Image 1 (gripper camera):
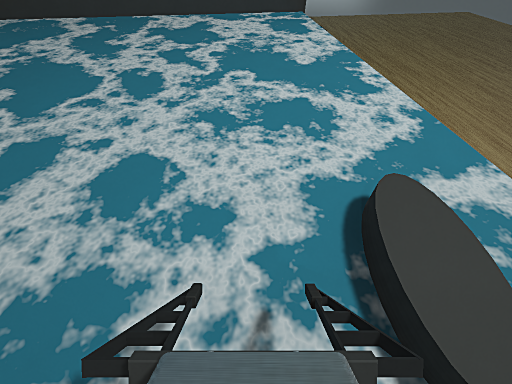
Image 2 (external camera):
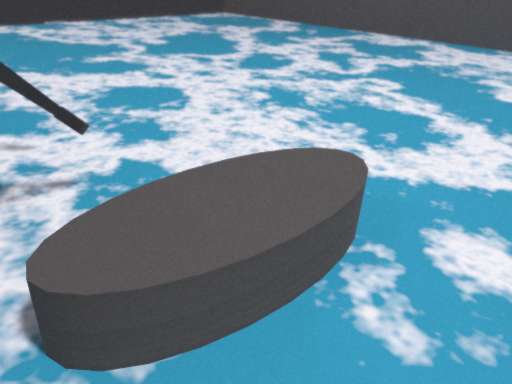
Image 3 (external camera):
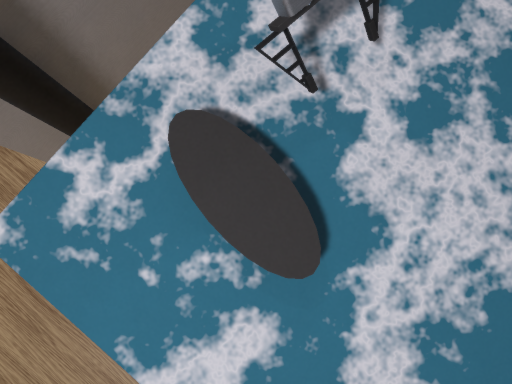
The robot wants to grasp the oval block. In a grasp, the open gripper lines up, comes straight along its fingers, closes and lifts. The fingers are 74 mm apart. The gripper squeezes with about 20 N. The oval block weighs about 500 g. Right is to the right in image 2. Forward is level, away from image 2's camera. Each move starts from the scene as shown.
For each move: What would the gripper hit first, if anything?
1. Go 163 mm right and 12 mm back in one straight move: Nothing
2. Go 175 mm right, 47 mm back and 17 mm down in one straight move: The oval block
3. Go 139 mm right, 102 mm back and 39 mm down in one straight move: The oval block
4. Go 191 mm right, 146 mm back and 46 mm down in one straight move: The oval block
